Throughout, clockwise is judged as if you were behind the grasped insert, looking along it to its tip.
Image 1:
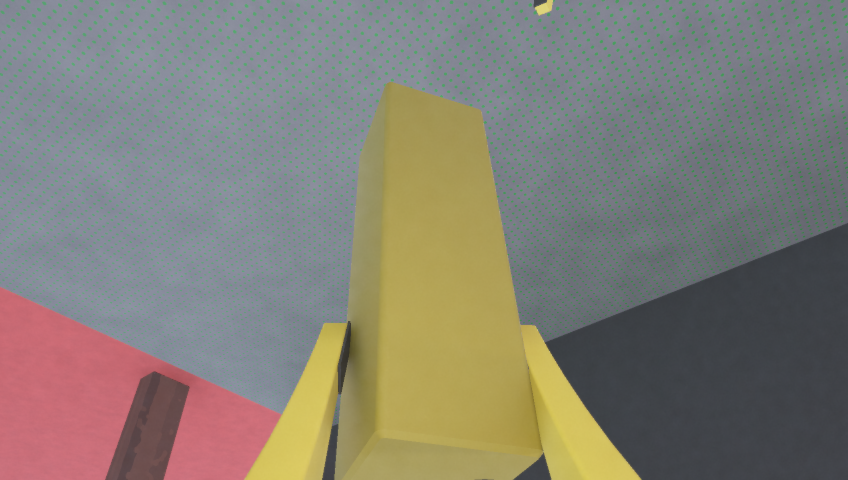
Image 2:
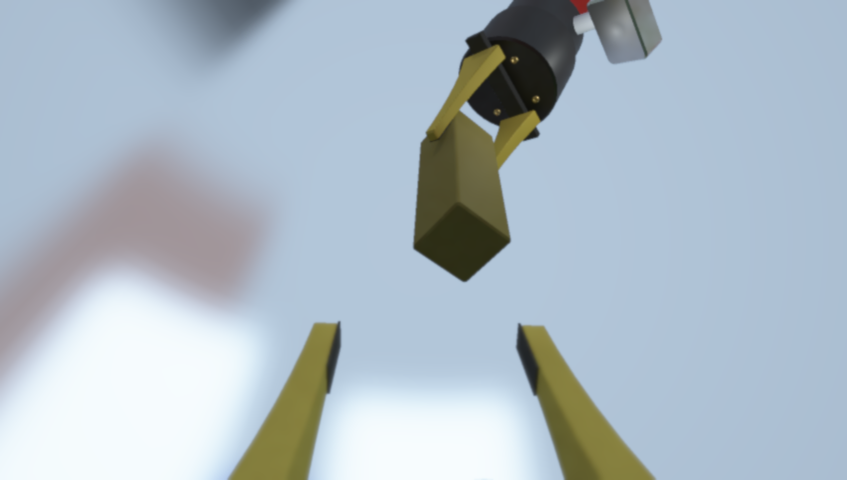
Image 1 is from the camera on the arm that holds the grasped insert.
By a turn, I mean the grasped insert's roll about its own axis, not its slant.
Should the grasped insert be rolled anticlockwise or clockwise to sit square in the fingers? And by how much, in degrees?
18.5 degrees anticlockwise

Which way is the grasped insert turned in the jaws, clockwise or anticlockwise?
clockwise
